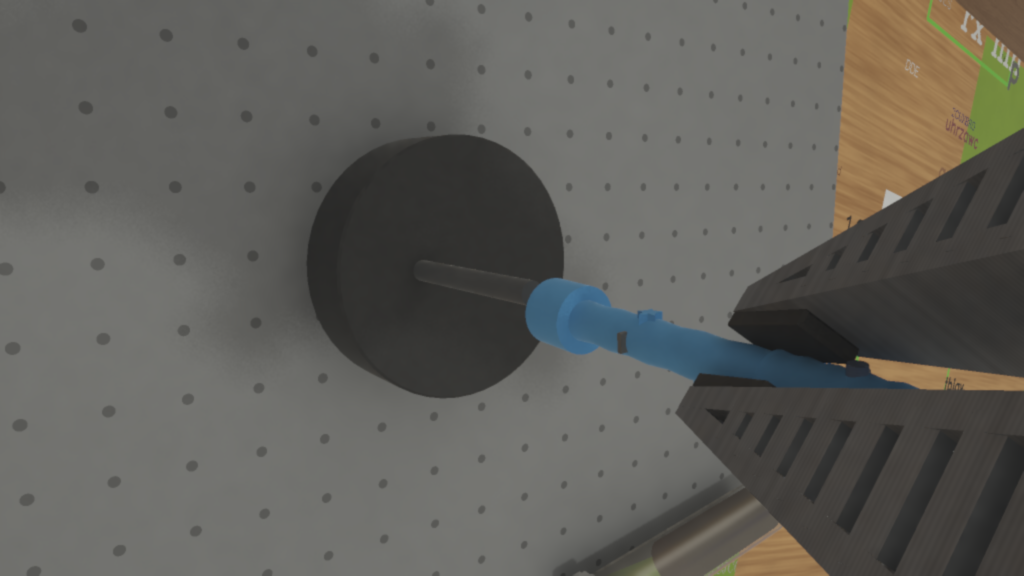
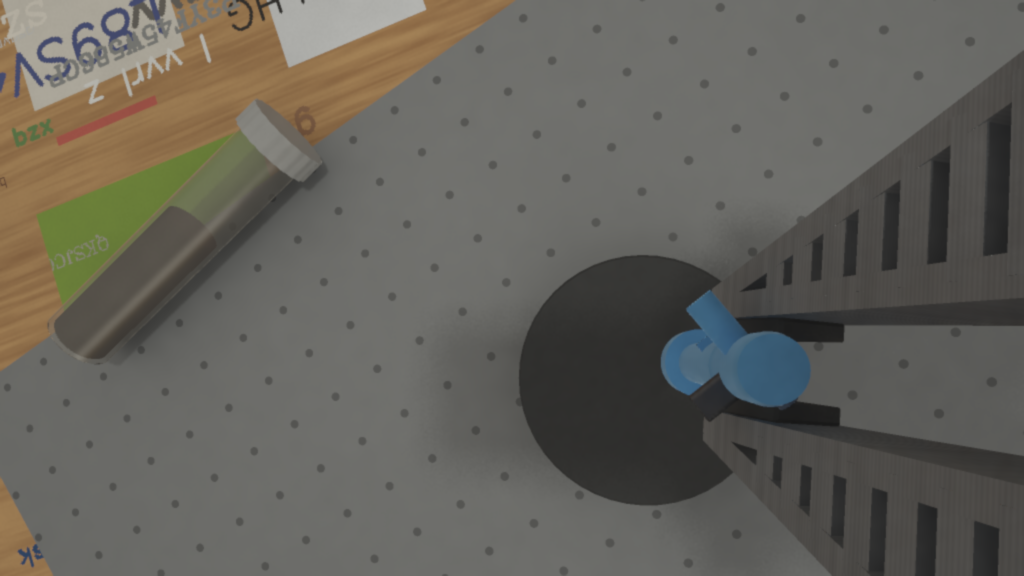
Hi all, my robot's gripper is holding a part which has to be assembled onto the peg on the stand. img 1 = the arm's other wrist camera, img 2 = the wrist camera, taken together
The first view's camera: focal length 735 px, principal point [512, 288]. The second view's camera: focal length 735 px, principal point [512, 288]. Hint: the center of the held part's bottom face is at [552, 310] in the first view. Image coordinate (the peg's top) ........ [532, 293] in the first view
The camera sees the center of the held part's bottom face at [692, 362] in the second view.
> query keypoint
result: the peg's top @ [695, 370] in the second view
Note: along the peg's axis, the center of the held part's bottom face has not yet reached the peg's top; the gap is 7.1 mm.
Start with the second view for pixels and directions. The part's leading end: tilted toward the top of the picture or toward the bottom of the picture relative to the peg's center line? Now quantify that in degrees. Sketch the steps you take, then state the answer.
Leading end at [692, 362]
50 mm back along its center line: [734, 366]
If it were straight, that would be at [722, 385]
The difference has a component of 19.8 px toward the top of the picture
At about 6.93 px/mm, that's 19.8 / 6.93 = 2.9 mm
Its back end leans asin(2.9 / 50) = 3° that way, so its leading end points toward the bottom of the picture
Answer: 3° down
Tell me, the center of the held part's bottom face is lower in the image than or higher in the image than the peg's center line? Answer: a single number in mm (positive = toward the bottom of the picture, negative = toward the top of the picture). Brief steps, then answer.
Leading end at [692, 362], peg at [695, 370]
Gap along the axis ≈ 7.1 mm
Pushed straight on, it lands at [689, 360]
Its miss has a component of 10.1 px toward the top of the picture
Scale that way ≈ 4.53 px/mm
Offset = 10.1 / 4.53 = 2.2 mm
Answer: -2.2
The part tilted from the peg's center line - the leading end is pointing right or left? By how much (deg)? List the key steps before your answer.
Leading end at [692, 362]
50 mm back along its center line: [734, 366]
If it were straight, that would be at [722, 385]
The difference has a component of 12.9 px right
At about 7.14 px/mm, that's 12.9 / 7.14 = 1.8 mm
Its back end leans asin(1.8 / 50) = 2° that way, so its leading end points left
Answer: 2° left
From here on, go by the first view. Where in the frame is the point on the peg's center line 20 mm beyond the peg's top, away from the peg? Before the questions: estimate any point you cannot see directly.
[596, 306]
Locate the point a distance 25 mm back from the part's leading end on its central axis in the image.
[634, 335]
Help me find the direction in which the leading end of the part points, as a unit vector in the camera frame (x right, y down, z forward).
[-0.53, -0.15, 0.84]
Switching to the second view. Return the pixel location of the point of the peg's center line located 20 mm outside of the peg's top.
[704, 378]
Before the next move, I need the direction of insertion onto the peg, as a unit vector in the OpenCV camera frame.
[0.16, 0.03, 0.99]
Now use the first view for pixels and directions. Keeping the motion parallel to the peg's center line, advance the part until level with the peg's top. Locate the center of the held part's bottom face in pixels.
[531, 305]
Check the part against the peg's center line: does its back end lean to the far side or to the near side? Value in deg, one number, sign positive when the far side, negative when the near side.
-3
